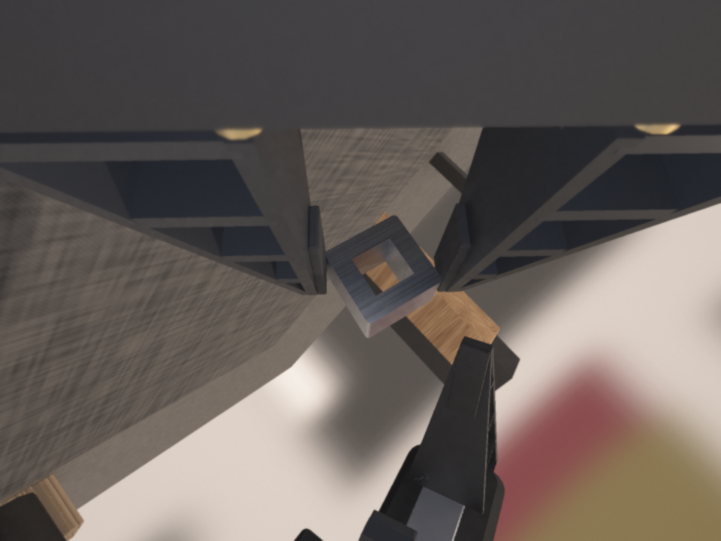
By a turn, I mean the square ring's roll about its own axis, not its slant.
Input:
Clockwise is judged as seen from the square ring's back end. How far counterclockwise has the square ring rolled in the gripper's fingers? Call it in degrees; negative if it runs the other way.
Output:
30
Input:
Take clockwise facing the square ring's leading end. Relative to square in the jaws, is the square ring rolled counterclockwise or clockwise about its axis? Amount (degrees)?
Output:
Clockwise, 30°
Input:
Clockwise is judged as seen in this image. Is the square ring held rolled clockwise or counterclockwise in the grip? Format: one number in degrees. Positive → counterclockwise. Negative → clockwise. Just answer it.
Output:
30
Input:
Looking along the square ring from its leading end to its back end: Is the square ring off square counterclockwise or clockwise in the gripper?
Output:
Clockwise
